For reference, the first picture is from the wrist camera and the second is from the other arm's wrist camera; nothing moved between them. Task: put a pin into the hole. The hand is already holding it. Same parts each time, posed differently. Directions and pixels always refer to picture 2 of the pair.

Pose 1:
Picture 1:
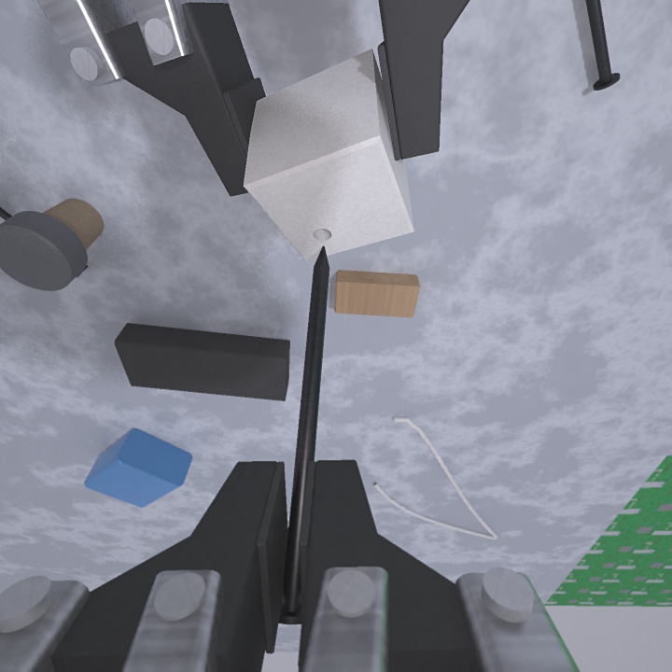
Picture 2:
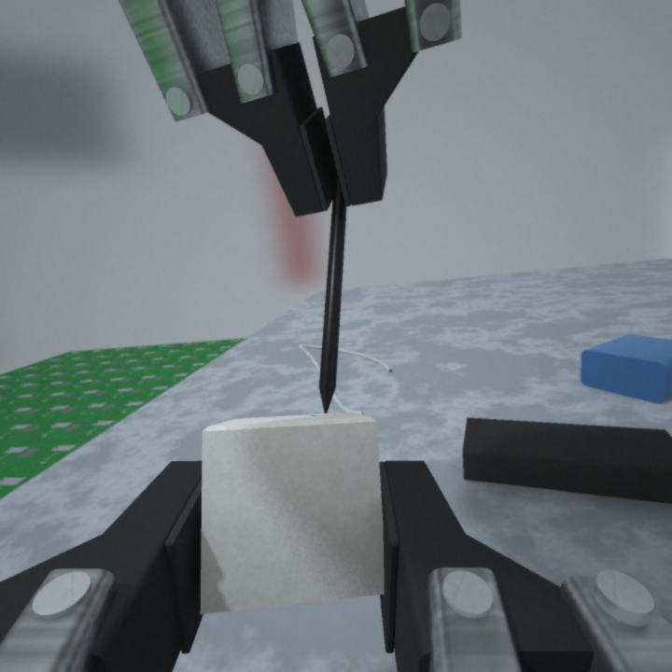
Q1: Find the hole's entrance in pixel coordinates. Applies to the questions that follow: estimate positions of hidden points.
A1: (320, 415)

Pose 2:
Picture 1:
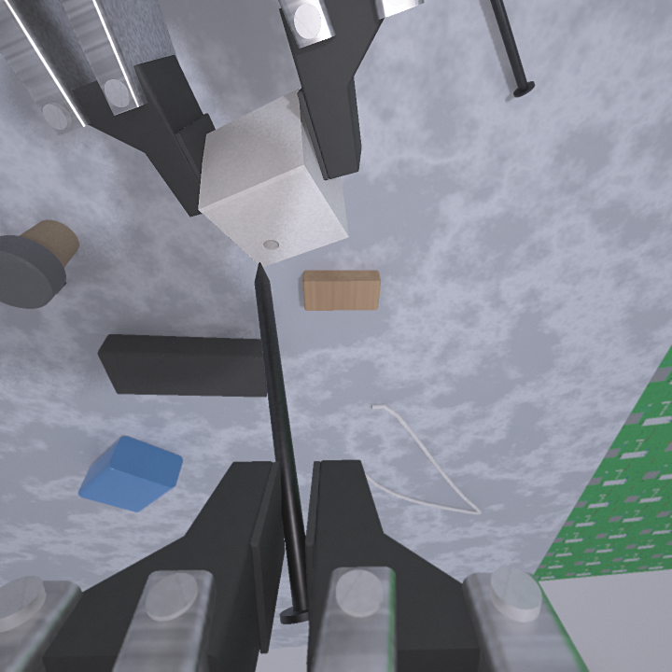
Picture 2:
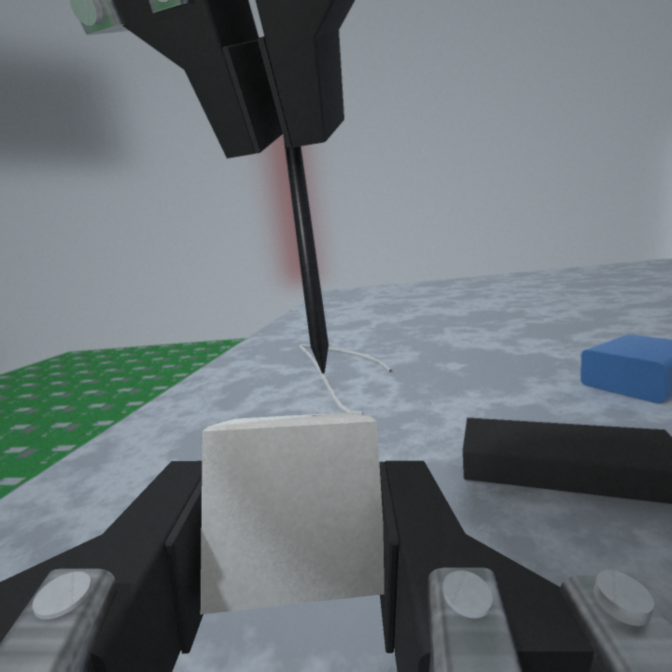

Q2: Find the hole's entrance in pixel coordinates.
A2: (320, 415)

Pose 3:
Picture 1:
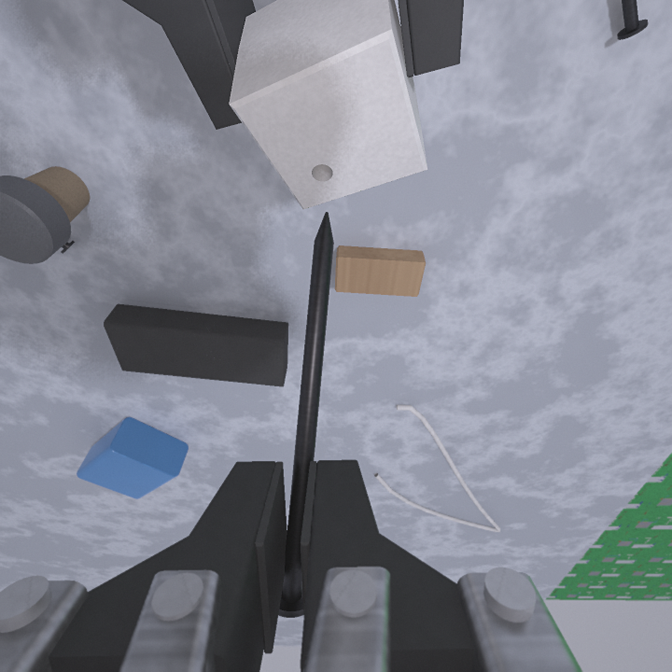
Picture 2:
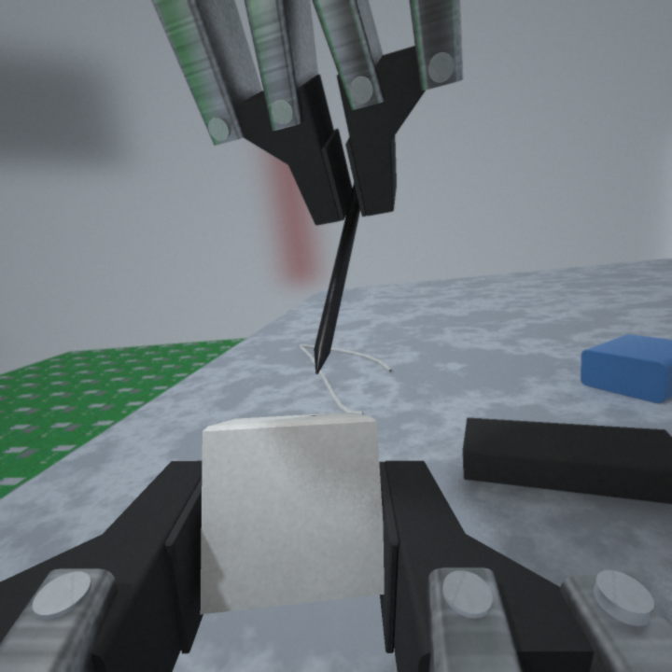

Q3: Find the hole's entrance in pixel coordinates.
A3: (320, 415)

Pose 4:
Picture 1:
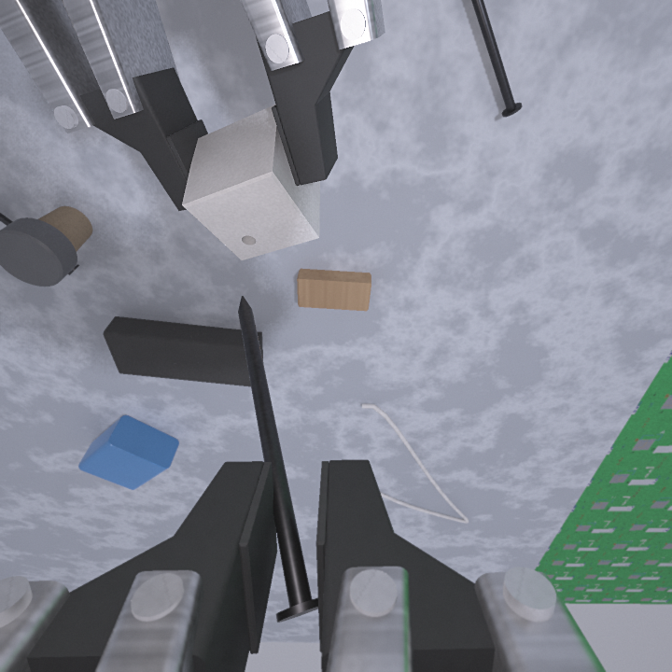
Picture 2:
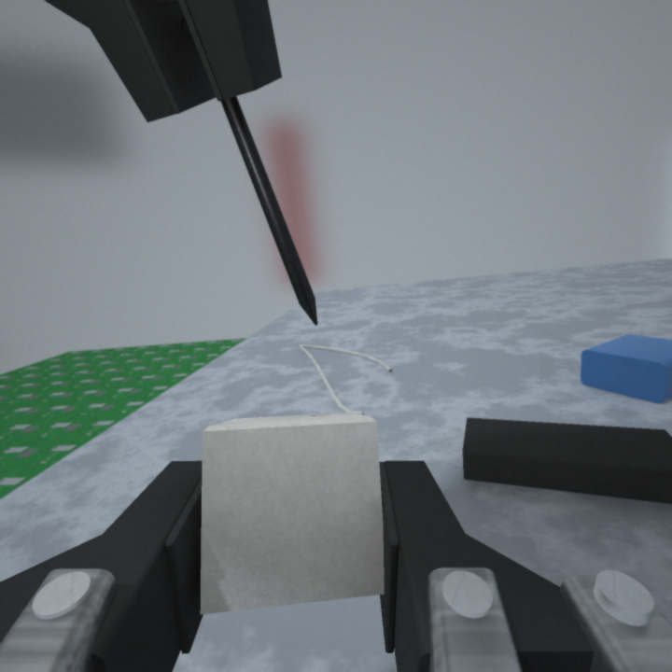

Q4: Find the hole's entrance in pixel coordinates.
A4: (320, 415)

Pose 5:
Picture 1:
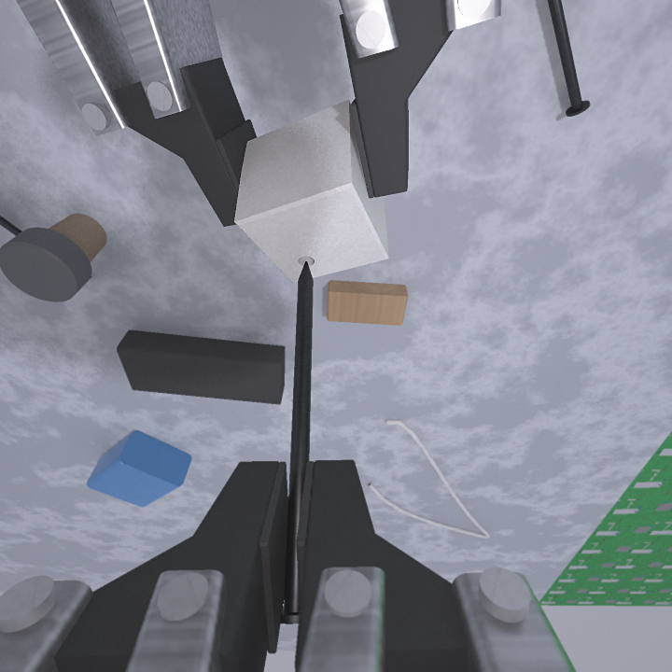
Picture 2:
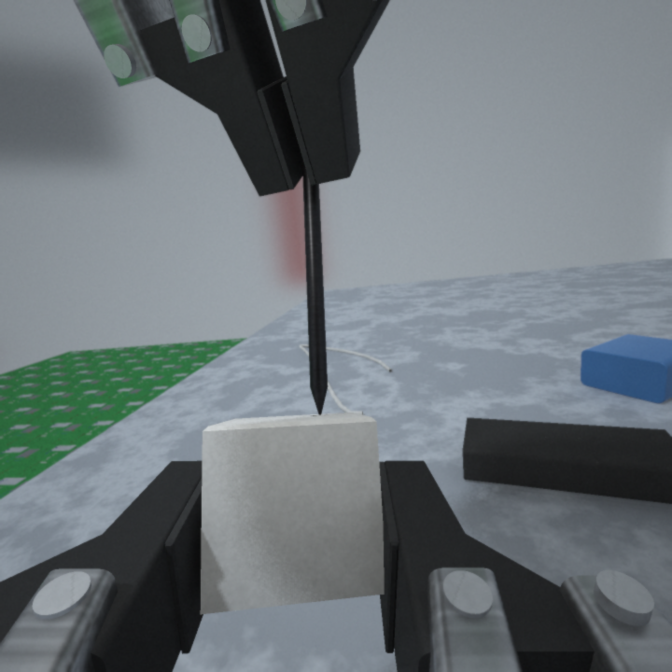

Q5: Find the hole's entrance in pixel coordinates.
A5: (320, 415)

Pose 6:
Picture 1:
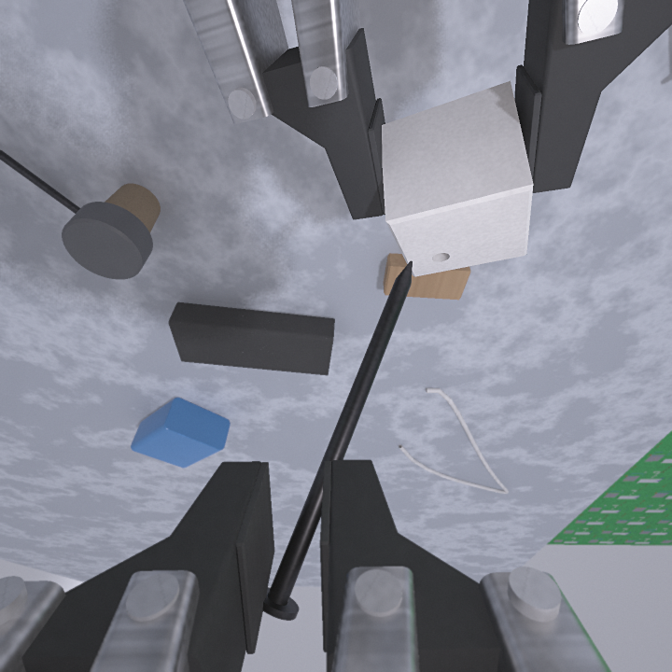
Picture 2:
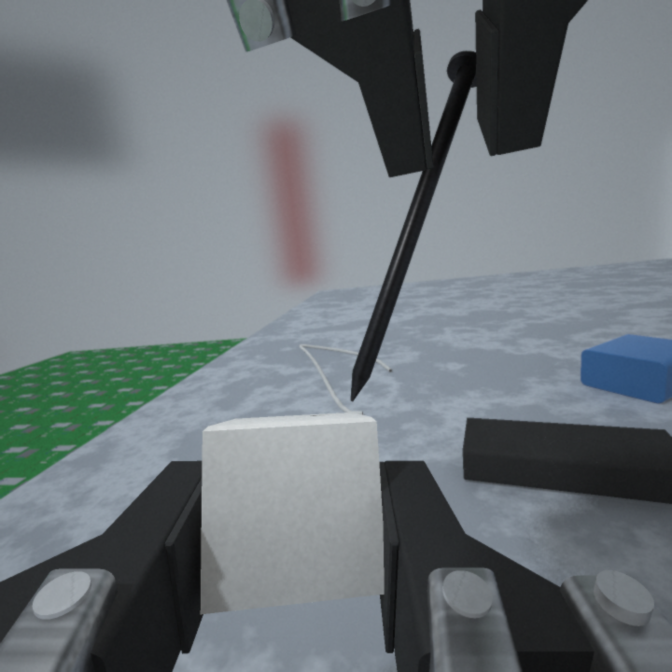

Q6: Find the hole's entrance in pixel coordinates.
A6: (320, 415)
